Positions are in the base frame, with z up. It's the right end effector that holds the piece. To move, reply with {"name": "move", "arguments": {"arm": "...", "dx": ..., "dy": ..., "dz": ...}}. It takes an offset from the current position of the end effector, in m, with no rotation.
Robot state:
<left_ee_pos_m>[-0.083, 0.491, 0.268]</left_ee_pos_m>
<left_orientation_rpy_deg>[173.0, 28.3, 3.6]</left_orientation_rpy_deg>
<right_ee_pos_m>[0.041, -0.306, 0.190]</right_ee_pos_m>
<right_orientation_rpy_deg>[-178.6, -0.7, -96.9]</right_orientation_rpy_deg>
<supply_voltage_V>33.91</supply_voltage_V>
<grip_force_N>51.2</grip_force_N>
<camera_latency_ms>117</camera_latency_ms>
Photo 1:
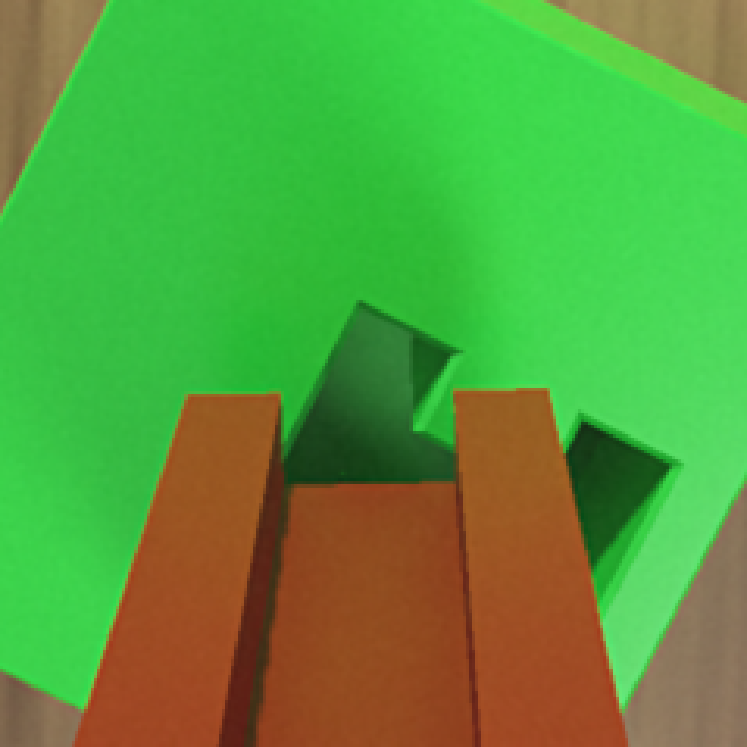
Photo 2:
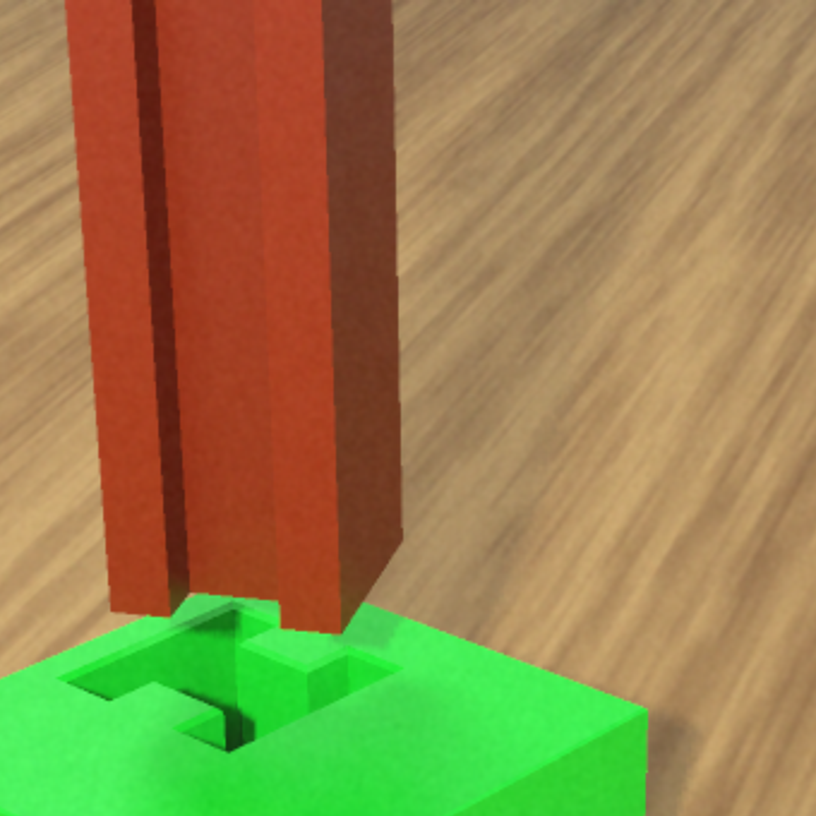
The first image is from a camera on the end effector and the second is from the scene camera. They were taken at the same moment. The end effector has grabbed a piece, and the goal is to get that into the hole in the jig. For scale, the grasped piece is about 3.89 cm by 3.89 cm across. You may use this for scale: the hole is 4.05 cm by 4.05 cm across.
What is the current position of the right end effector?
[0.041, -0.306, 0.190]
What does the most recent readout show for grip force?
51.2 N
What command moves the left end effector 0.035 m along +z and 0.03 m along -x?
{"name": "move", "arguments": {"arm": "left", "dx": -0.030, "dy": 0.000, "dz": 0.035}}
